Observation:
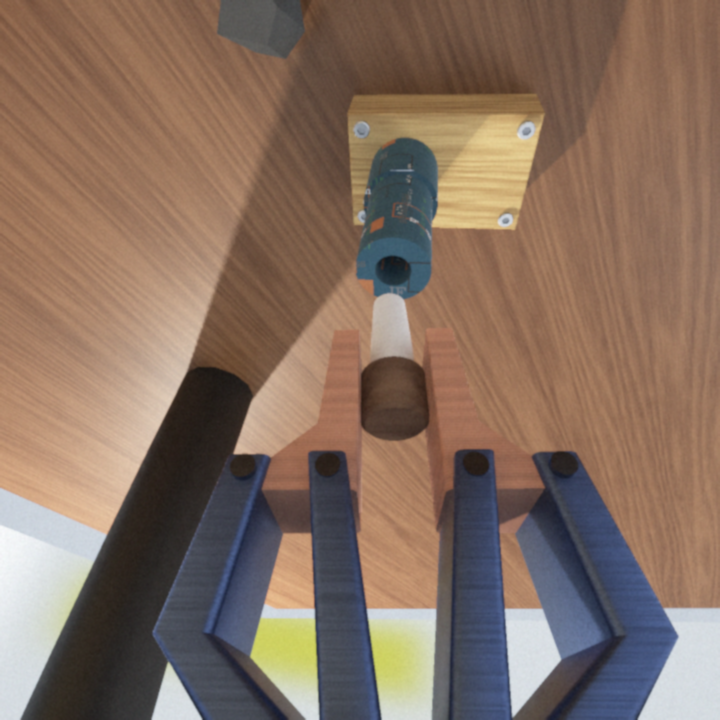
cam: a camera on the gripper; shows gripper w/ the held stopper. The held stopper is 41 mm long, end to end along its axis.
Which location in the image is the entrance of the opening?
(393, 271)

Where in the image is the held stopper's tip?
(389, 305)

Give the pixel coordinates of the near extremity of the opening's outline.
(394, 255)

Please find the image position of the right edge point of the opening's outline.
(411, 272)

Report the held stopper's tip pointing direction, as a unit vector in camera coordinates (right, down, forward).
[0.01, -0.75, 0.66]

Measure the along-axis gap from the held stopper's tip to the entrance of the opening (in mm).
16 mm

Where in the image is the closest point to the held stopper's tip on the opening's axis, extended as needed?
(389, 305)

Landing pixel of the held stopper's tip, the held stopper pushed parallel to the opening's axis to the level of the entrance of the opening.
(393, 271)

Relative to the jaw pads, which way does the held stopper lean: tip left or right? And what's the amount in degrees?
0 deg
